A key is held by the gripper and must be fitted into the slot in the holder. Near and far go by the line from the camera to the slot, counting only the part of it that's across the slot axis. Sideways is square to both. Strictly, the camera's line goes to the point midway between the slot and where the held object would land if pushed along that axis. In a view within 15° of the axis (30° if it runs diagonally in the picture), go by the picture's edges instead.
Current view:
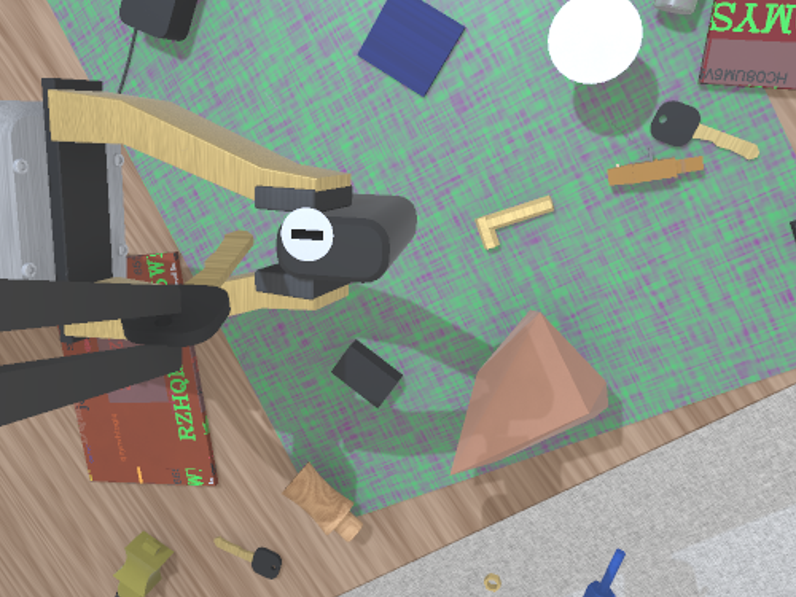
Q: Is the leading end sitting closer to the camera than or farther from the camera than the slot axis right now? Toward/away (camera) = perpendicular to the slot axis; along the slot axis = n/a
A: Farther

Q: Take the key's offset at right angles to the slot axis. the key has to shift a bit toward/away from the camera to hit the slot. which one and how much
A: toward, 16 mm

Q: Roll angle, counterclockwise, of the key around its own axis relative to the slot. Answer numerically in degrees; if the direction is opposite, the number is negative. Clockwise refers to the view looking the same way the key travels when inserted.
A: 1

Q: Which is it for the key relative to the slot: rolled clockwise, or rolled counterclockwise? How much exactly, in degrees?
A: 1° counterclockwise

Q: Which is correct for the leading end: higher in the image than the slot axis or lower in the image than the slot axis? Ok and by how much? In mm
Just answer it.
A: 8 mm higher

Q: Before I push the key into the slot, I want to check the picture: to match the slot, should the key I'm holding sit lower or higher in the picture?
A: lower

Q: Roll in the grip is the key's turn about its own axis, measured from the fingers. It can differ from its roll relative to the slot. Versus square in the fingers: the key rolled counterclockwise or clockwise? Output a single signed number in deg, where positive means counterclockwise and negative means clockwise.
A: -4

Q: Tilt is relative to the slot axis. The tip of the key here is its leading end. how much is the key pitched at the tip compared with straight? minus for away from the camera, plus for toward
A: +8°

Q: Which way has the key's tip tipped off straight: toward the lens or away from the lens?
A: Toward the lens, by 8°.
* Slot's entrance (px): (307, 234)
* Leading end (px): (242, 234)
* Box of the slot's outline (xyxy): [291, 228, 322, 240]
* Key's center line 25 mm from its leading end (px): (207, 276)
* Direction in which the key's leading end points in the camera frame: [0.23, -0.47, 0.85]
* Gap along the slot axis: 1 mm
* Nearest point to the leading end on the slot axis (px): (306, 235)
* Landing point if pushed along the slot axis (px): (243, 234)
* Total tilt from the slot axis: 15°
